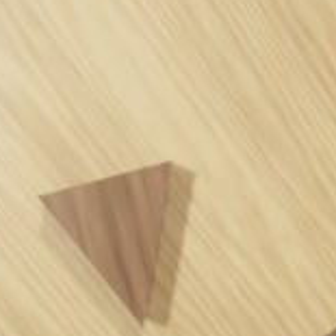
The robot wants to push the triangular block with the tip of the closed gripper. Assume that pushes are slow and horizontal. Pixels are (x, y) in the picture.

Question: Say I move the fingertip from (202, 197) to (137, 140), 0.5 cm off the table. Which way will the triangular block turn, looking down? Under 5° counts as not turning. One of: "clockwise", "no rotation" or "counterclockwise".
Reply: counterclockwise
